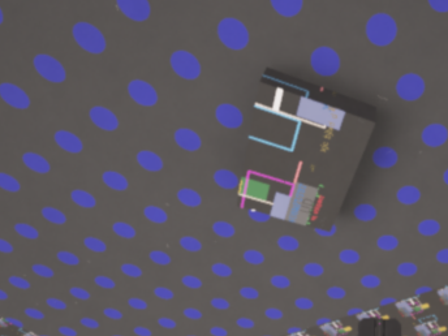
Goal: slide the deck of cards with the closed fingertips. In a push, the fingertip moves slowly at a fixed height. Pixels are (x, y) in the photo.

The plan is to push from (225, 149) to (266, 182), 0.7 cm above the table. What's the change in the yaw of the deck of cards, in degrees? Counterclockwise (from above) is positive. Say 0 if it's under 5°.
22

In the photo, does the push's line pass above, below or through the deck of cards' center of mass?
Below it
